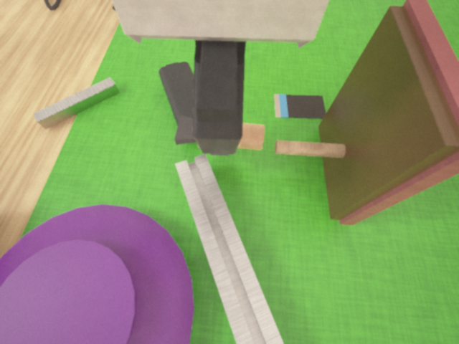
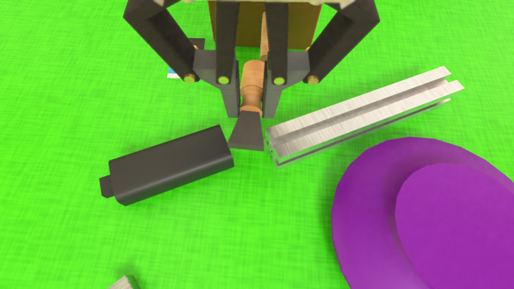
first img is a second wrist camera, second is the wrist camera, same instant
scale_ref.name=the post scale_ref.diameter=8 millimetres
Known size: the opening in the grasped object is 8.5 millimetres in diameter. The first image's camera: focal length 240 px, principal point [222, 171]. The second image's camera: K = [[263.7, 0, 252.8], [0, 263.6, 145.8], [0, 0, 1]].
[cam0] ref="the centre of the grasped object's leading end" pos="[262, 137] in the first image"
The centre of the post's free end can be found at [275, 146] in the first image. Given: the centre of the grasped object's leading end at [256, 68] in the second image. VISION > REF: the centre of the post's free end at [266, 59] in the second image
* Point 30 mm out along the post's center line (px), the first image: [225, 143]
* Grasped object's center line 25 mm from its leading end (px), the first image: [221, 133]
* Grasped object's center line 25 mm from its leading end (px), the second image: [251, 103]
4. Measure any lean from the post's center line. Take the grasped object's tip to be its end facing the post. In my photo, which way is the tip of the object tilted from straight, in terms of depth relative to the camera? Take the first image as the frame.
Toward the camera
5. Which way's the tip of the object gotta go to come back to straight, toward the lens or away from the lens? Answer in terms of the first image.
Away
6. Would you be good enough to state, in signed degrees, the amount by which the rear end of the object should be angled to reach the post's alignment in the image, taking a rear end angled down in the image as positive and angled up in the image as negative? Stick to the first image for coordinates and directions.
+2°
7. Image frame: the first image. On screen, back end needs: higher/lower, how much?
Lower, 2°
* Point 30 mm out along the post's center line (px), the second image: [264, 99]
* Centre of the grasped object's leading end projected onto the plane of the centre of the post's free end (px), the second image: [256, 58]
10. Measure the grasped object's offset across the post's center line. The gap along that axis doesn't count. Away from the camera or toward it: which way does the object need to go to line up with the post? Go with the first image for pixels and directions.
toward
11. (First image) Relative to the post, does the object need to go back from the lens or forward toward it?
Forward toward the lens, 3.2 mm.
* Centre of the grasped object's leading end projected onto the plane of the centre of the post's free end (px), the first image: [275, 138]
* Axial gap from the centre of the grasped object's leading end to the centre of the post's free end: 7.8 mm
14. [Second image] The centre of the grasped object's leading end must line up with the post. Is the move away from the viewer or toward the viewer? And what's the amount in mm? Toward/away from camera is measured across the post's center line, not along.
0.1 mm away
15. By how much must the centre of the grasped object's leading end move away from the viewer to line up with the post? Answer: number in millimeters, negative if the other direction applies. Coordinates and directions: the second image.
+0.1
